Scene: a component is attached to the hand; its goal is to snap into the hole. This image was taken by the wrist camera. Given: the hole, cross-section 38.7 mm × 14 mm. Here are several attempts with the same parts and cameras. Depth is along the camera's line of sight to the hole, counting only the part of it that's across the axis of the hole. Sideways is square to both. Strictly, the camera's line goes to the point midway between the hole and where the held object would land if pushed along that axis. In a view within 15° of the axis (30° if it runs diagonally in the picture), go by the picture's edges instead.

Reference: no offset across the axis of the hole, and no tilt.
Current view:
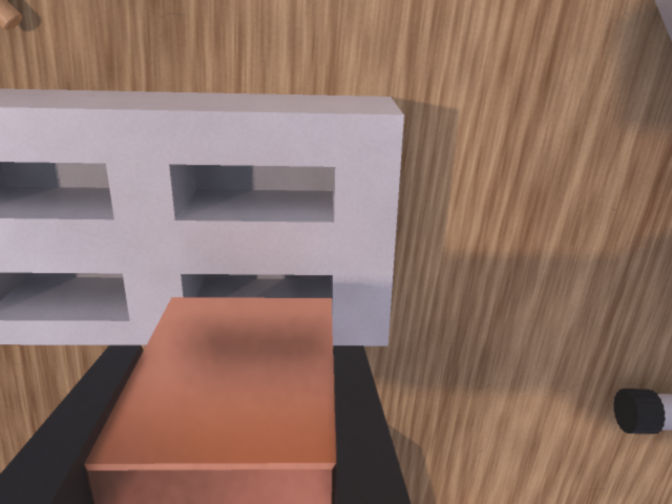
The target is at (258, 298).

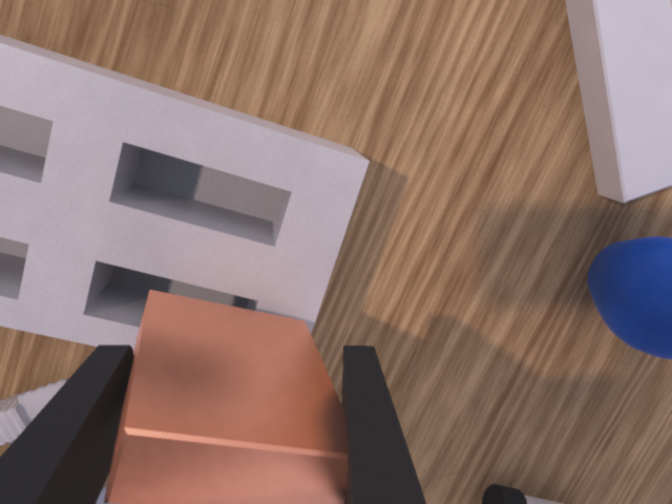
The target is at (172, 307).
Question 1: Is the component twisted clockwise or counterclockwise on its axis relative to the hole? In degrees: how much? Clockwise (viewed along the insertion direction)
clockwise, 0.5°

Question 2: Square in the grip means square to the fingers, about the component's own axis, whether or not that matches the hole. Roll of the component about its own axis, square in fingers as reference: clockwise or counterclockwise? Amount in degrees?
clockwise, 17.9°

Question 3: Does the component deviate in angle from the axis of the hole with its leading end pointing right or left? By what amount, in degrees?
left, 6.8°

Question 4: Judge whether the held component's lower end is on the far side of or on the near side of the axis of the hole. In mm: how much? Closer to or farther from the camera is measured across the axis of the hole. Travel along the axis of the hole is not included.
far side, 1.0 mm

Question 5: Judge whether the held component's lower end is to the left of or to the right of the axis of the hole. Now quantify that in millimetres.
right, 13.0 mm
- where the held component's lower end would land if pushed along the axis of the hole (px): (224, 323)

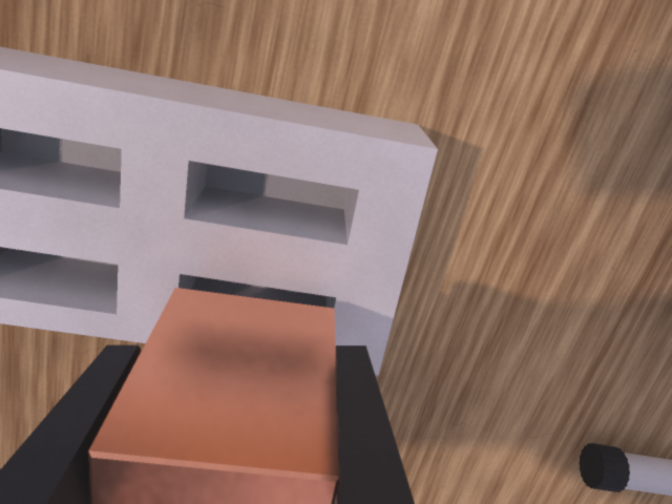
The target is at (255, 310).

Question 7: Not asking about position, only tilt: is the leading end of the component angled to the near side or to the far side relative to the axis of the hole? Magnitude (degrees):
0.0°

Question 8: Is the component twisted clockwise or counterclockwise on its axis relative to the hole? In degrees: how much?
counterclockwise, 1.2°

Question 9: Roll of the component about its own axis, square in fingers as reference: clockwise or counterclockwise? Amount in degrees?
clockwise, 8.1°

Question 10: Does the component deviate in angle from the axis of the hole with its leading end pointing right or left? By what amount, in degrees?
0.0°

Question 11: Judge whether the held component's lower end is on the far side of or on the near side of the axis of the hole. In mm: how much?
near side, 0.1 mm
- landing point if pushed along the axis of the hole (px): (255, 309)

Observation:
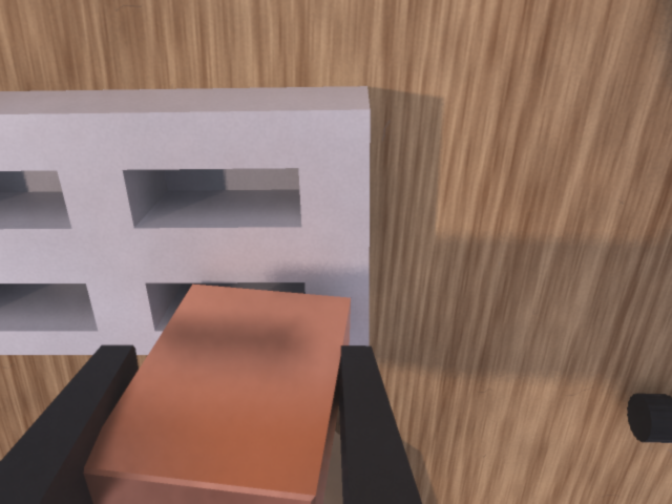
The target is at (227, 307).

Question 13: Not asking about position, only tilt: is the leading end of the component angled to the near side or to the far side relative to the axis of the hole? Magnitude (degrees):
near side, 5.7°

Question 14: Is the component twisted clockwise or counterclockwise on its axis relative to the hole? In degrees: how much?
clockwise, 2.4°

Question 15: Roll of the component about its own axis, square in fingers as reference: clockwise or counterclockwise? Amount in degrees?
counterclockwise, 0.5°

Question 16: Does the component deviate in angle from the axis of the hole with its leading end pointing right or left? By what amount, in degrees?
right, 3.9°

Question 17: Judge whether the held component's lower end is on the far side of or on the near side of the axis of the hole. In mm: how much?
near side, 4.6 mm

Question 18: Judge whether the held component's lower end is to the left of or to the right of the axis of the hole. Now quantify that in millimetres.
right, 10.6 mm
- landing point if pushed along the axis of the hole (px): (274, 305)

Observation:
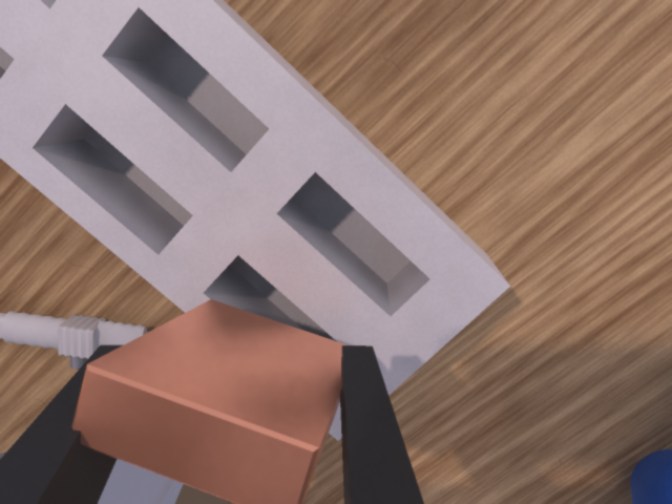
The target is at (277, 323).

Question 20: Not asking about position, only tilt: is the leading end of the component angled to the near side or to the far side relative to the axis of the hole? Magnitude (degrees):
far side, 7.7°

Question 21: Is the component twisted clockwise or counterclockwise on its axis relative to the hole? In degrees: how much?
counterclockwise, 27.2°

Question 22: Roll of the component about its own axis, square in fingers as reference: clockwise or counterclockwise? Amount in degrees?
clockwise, 16.0°

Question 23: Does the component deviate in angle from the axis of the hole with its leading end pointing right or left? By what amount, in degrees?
right, 8.5°

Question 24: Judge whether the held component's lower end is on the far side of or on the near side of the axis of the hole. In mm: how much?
far side, 2.4 mm

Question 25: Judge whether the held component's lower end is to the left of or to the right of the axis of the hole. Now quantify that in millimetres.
right, 1.7 mm
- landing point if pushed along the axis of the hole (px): (281, 333)

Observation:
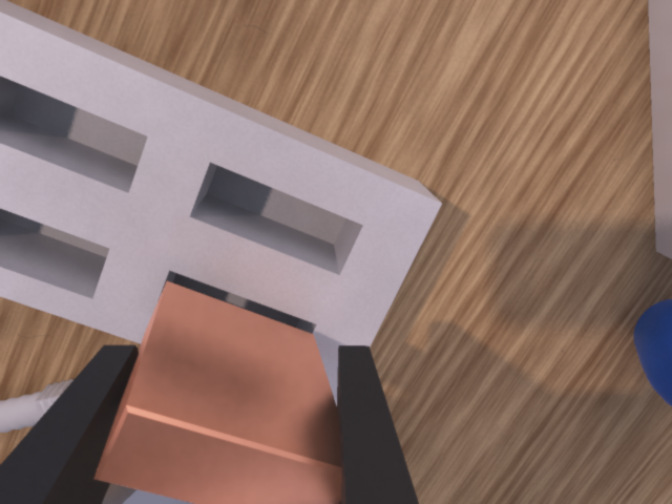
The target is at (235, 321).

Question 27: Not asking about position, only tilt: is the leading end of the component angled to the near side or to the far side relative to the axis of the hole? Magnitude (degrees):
far side, 3.1°

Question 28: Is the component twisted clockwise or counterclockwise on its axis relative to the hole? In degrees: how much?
clockwise, 2.4°

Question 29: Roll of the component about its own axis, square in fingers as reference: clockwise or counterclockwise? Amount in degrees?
clockwise, 25.0°

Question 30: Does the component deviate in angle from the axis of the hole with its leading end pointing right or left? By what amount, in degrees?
left, 6.1°

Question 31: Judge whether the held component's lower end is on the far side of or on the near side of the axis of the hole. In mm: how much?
0.0 mm

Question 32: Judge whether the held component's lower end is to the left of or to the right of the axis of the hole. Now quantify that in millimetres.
0.0 mm
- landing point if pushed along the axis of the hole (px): (234, 321)

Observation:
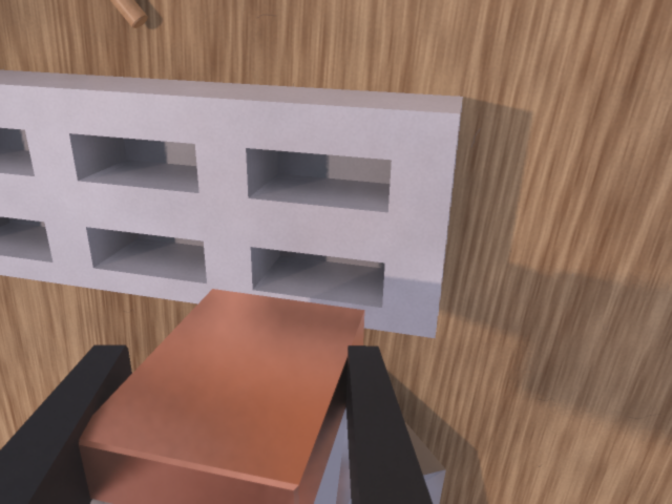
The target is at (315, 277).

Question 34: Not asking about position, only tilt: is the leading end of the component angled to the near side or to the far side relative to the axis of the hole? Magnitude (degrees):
near side, 0.2°

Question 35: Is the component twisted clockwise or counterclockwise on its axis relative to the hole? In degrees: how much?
0.0°

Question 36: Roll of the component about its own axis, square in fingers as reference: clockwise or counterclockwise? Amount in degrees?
counterclockwise, 0.1°

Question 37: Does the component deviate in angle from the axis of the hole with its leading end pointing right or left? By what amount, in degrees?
0.0°

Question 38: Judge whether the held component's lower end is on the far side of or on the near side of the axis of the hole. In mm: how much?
near side, 0.3 mm

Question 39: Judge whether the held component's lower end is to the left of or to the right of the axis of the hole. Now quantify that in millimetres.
left, 0.3 mm
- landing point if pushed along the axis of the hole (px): (315, 275)

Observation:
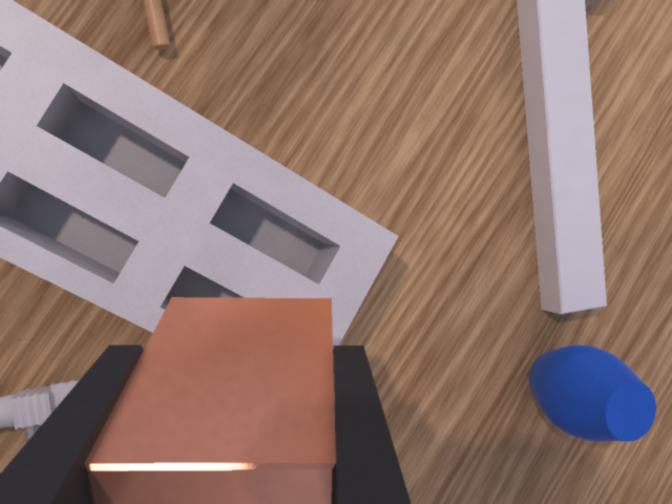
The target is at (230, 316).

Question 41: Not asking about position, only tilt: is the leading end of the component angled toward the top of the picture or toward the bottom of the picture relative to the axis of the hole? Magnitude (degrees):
up, 21.3°

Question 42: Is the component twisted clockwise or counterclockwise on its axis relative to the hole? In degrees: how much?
counterclockwise, 31.9°

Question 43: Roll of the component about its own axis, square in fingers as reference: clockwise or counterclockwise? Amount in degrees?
0.0°

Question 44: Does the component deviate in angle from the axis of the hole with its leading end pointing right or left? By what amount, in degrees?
right, 12.1°

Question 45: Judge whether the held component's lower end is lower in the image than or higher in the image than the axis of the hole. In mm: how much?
higher, 4.9 mm

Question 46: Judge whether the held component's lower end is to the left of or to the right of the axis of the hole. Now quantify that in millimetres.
right, 3.5 mm
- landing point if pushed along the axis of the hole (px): (242, 300)
